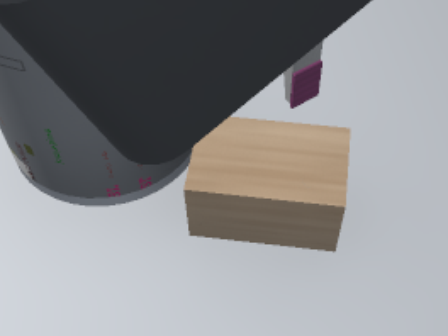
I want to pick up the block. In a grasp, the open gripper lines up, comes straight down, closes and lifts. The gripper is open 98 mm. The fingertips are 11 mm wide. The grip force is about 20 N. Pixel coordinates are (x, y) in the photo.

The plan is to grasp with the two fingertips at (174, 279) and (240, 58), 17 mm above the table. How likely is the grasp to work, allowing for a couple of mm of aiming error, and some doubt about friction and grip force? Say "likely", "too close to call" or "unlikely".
likely
